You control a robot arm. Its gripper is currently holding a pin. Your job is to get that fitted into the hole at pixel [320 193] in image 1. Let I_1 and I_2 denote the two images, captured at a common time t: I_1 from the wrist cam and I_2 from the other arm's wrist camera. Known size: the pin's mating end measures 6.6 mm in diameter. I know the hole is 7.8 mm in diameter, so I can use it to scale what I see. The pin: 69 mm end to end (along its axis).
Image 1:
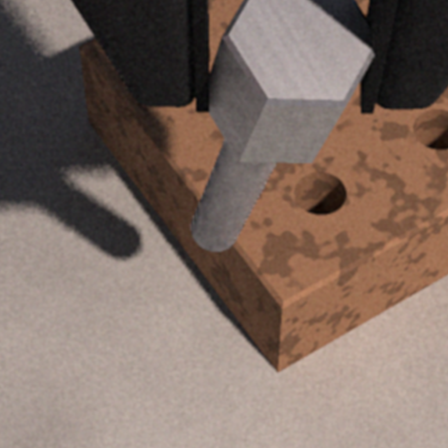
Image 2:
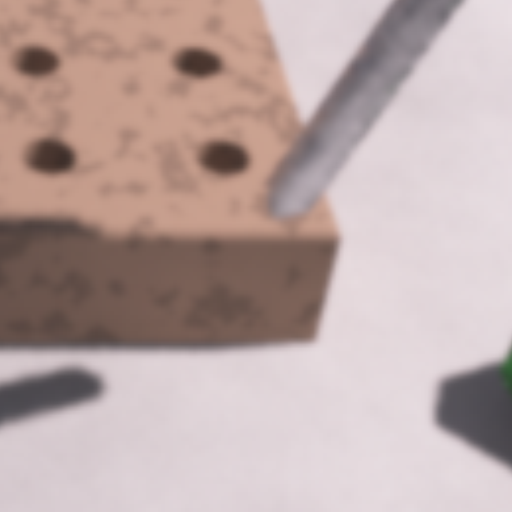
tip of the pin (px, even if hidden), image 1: (211, 236)
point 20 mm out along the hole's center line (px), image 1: (329, 108)
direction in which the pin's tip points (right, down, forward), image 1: [-0.16, 0.18, 0.97]
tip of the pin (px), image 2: (275, 214)
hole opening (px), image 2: (222, 157)
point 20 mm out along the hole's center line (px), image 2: (245, 38)
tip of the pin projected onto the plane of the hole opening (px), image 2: (265, 259)
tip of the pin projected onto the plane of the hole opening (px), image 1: (211, 265)

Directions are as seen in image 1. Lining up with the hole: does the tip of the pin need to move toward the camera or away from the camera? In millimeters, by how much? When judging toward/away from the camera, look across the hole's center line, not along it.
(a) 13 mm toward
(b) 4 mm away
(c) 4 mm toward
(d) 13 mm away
d

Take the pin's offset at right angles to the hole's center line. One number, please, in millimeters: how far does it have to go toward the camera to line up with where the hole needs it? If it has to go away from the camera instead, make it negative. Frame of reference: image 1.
-13 mm

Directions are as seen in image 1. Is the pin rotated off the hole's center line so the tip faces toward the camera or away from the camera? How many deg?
away, 17°

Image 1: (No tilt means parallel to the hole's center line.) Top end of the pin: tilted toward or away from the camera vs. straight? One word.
toward

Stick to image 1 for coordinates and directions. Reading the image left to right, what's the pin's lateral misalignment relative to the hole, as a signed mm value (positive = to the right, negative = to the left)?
-15 mm

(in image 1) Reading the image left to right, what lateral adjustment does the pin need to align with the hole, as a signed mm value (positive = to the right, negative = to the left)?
+15 mm
